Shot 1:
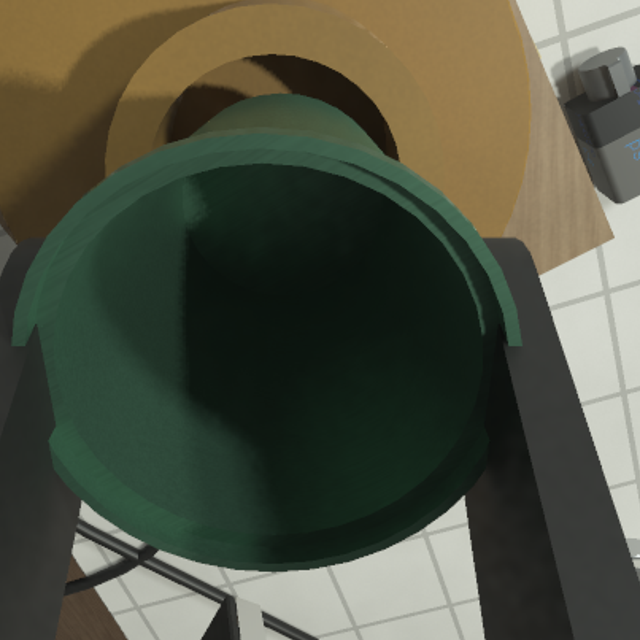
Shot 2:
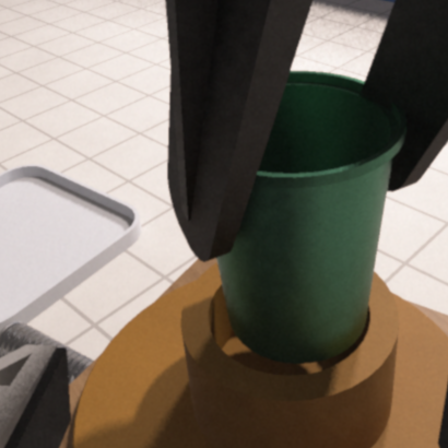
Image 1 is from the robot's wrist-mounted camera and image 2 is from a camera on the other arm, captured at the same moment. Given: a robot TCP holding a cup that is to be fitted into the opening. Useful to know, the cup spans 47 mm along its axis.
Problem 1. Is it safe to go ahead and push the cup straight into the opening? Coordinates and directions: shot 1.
Yes. It's lined up and straight, so slide it straight in.
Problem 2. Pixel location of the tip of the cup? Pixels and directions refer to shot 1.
[282, 202]
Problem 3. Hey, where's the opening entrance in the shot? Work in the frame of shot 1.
[275, 187]
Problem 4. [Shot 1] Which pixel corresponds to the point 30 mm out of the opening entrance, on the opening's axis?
[264, 273]
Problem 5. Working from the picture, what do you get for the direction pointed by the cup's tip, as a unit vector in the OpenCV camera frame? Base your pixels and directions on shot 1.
[0.00, -0.44, 0.90]
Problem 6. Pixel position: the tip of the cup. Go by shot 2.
[296, 309]
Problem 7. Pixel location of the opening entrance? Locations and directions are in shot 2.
[288, 310]
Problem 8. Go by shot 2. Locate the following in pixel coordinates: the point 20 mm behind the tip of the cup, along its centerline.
[295, 235]
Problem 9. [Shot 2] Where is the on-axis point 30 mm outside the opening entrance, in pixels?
[285, 196]
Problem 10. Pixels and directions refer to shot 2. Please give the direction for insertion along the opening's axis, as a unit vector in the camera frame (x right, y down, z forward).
[0.06, 0.85, 0.52]
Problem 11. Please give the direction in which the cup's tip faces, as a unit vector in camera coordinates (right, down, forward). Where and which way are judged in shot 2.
[0.06, 0.85, 0.52]
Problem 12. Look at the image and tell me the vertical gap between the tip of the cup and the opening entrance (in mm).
1.3
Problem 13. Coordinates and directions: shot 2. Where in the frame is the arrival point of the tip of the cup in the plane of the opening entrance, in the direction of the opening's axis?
[297, 313]
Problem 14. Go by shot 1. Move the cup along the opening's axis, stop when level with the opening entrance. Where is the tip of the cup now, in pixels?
[282, 200]
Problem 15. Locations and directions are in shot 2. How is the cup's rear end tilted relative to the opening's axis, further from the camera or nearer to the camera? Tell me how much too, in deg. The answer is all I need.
0°
